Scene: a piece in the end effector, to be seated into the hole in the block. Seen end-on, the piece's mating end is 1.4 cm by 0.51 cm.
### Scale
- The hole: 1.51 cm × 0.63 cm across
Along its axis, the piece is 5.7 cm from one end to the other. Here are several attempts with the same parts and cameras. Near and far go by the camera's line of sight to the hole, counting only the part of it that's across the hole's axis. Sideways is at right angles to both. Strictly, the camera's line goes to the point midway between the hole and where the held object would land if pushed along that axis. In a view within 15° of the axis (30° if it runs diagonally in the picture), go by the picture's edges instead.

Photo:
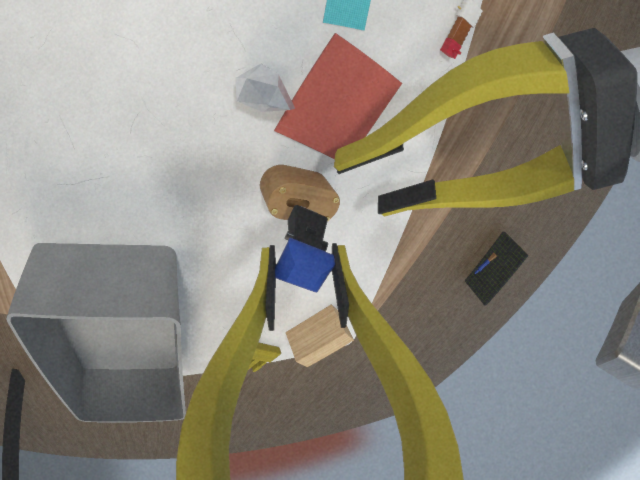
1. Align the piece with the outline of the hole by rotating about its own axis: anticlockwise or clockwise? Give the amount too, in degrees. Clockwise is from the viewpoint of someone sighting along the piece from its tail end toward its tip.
Anticlockwise, 2°
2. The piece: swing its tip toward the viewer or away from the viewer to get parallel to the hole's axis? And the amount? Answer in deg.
Toward, 16°
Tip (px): (308, 212)

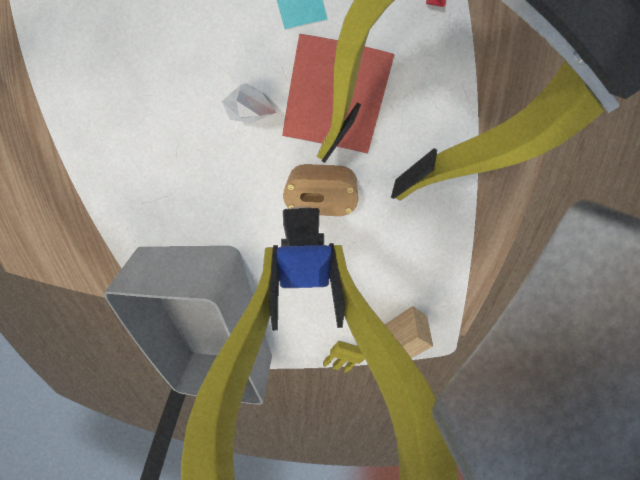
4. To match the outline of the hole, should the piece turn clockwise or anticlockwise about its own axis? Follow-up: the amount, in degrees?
0°
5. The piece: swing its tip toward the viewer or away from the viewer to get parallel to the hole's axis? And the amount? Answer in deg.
Toward, 2°
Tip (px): (300, 210)

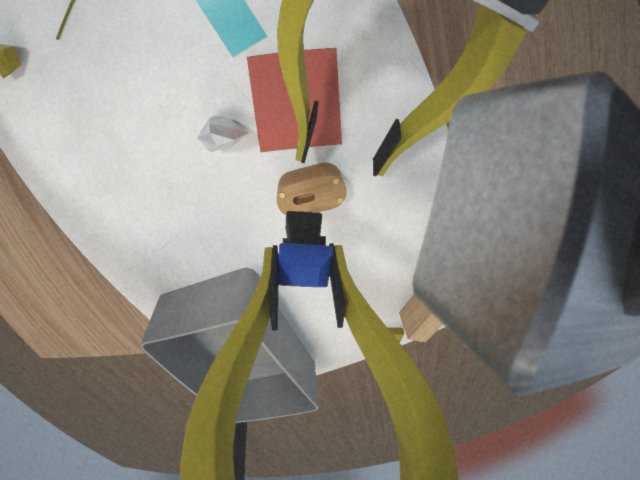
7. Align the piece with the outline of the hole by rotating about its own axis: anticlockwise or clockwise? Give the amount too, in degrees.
Anticlockwise, 19°
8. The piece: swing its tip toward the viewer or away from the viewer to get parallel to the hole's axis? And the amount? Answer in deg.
Toward, 3°
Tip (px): (303, 215)

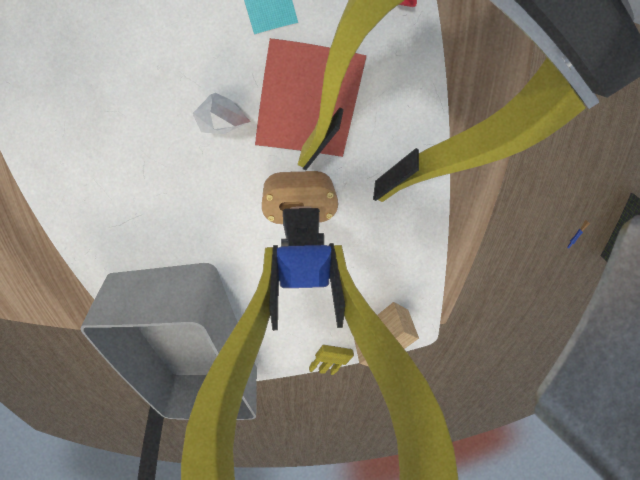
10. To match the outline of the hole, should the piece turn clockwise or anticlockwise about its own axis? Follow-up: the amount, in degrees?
0°
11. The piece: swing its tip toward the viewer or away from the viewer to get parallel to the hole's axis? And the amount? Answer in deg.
0°
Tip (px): (300, 210)

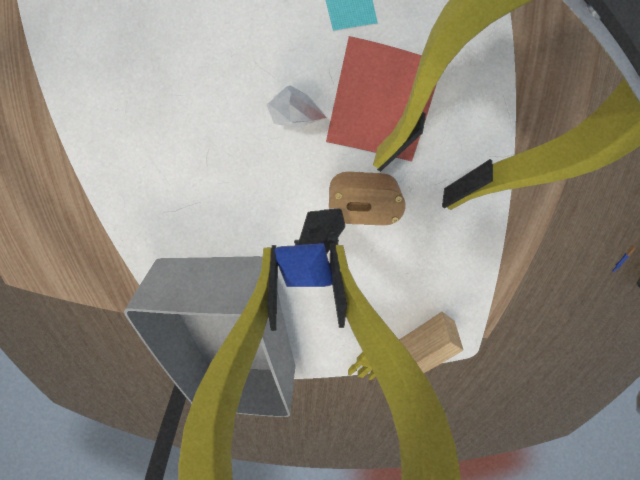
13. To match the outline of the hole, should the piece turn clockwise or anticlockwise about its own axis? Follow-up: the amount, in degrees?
Clockwise, 16°
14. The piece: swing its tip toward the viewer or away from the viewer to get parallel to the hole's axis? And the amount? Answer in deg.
Toward, 2°
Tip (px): (329, 212)
